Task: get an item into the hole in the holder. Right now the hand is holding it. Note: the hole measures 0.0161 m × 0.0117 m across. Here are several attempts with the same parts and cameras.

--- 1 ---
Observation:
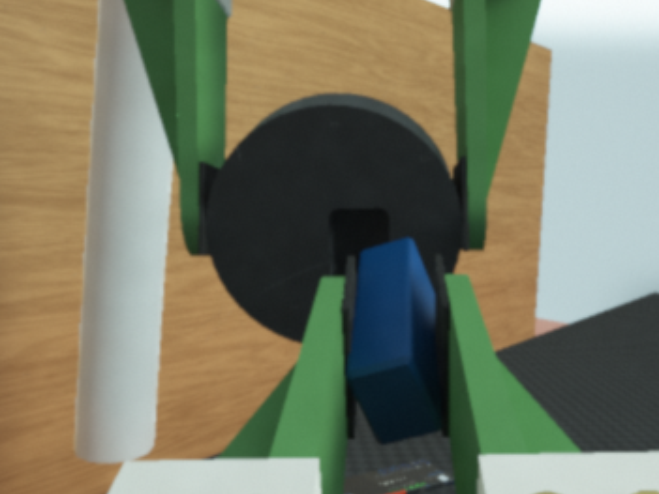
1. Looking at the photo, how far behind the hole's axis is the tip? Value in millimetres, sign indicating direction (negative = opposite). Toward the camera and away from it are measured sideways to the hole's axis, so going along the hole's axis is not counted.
1
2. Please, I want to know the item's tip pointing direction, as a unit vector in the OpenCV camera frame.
[0.03, -0.43, 0.90]

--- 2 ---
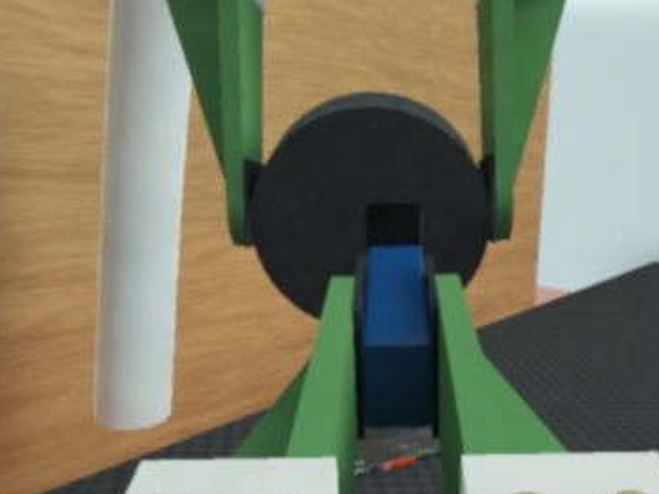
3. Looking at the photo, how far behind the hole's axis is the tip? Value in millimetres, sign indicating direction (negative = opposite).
0
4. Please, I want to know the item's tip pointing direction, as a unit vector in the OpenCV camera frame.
[0.00, -0.30, 0.95]

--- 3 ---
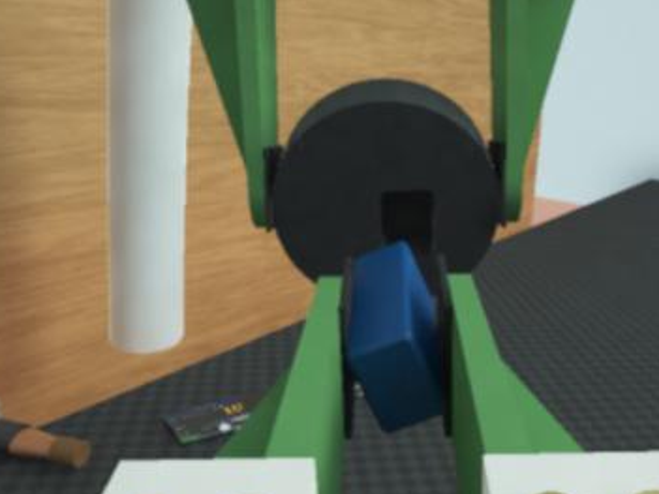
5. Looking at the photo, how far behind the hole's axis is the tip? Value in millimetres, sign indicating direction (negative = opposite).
-3
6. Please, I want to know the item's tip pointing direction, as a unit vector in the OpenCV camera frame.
[0.00, -0.30, 0.95]

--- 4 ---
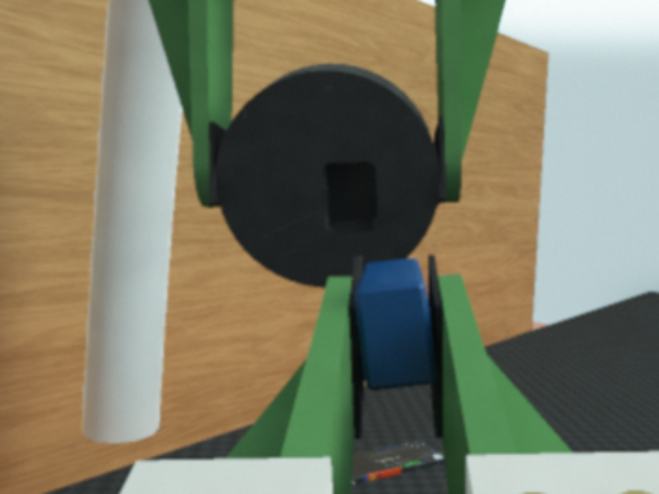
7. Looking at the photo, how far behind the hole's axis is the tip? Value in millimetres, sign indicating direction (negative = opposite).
9
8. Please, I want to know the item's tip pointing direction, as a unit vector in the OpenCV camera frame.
[0.01, 0.01, 1.00]

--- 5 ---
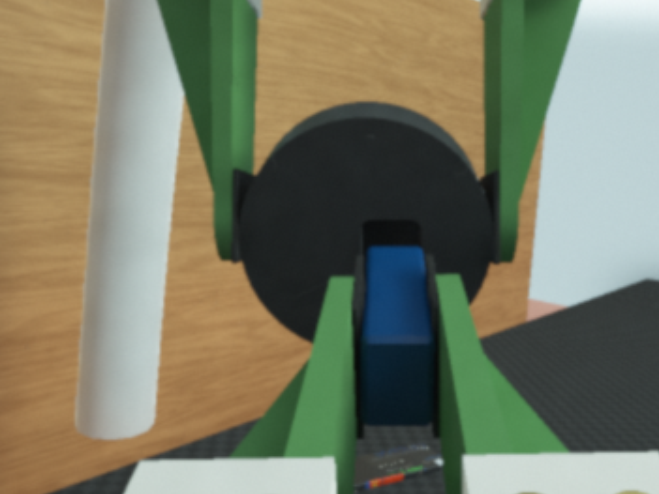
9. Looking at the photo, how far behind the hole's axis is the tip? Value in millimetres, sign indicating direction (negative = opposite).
0
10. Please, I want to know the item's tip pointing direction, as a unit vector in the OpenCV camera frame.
[0.00, -0.29, 0.96]

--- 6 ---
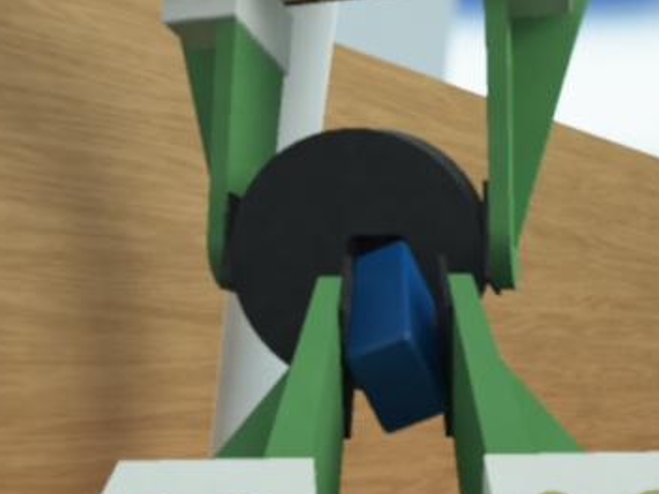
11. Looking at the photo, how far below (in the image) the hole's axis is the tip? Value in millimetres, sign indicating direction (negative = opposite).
0
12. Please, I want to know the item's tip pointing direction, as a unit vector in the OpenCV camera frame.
[0.00, -0.30, 0.95]

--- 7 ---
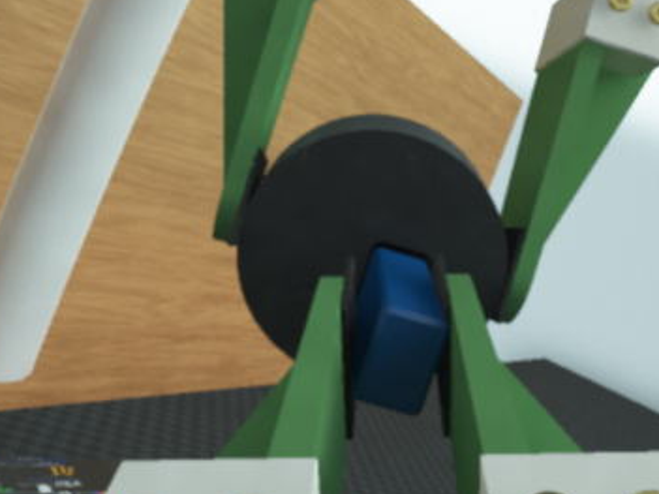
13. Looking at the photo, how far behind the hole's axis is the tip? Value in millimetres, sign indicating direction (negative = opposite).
0
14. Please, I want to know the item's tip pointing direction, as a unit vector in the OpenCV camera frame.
[-0.05, -0.15, 0.99]

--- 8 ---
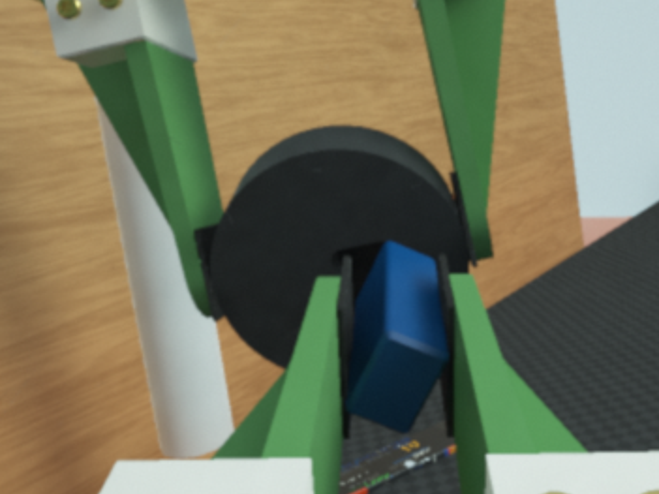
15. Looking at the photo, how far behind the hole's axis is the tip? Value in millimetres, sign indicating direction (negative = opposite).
-4
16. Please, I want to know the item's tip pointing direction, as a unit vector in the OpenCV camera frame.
[0.00, -0.30, 0.95]
